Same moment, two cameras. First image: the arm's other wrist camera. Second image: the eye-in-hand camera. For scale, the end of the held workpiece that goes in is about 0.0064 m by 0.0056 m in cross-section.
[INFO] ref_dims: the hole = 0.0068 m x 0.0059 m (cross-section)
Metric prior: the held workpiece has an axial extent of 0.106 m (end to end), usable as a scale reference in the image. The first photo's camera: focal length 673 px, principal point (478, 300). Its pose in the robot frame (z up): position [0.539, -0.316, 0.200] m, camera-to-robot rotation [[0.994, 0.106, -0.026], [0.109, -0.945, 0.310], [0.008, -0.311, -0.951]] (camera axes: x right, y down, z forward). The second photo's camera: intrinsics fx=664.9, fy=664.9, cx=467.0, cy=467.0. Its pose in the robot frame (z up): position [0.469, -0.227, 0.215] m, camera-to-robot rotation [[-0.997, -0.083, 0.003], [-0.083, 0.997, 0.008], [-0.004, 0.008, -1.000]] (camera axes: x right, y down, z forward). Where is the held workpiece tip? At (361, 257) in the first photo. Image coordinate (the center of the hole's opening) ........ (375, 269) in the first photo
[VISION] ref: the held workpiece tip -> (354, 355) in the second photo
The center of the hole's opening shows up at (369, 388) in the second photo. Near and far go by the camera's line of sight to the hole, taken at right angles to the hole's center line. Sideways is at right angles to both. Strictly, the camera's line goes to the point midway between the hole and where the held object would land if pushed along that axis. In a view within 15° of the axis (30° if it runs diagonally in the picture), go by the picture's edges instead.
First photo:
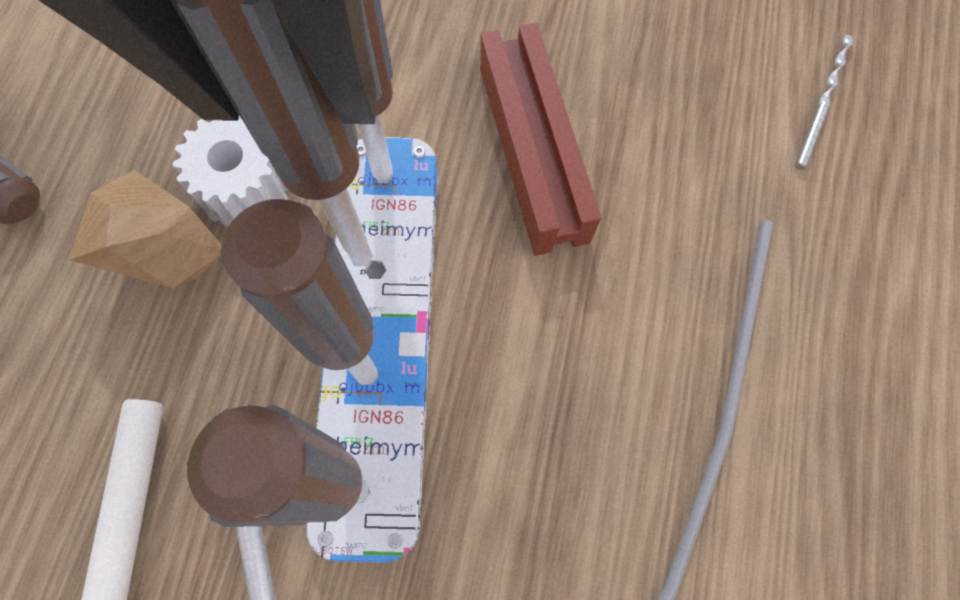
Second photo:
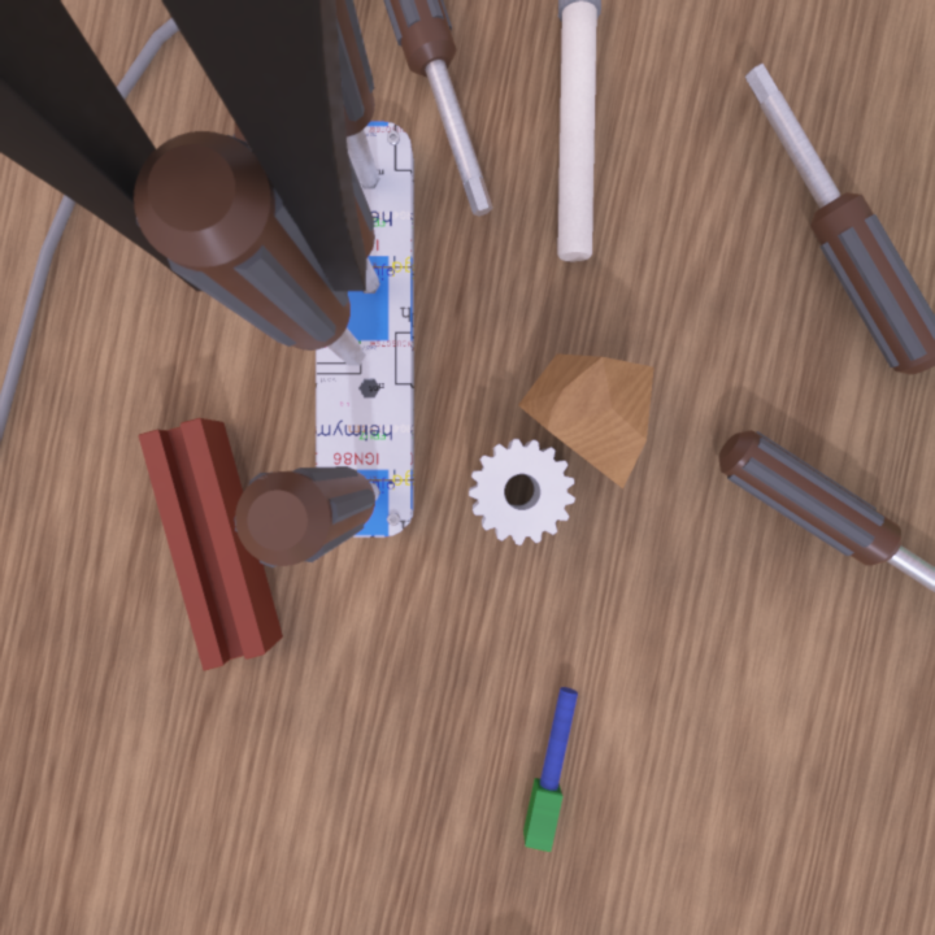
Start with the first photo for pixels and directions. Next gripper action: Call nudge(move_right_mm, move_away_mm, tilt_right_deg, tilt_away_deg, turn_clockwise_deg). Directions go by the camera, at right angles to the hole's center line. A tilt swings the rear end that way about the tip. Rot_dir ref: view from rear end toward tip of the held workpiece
nudge(2.4, 5.6, 1, 1, 0)
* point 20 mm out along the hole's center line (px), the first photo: (365, 243)
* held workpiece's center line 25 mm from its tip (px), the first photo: (343, 217)
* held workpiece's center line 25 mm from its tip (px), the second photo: (336, 336)
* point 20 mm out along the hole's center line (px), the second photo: (358, 380)
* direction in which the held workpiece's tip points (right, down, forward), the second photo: [0.00, 0.01, 1.00]
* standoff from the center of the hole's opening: 25.6 mm
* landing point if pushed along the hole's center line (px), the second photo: (368, 368)
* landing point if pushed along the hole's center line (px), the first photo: (374, 288)
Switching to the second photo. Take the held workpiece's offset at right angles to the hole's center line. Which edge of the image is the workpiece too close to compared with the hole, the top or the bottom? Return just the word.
top
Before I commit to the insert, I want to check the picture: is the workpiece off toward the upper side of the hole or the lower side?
It's off toward the upper side in the picture.
